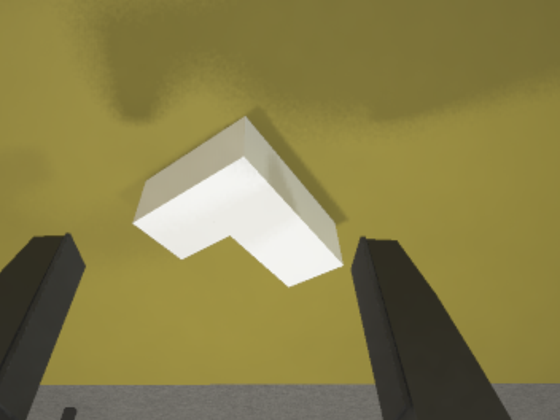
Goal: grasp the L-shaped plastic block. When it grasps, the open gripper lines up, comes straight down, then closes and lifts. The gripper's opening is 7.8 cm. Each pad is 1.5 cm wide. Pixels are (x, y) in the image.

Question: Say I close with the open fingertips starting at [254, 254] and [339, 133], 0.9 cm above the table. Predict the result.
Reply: It's held firmly, and lifts cleanly.
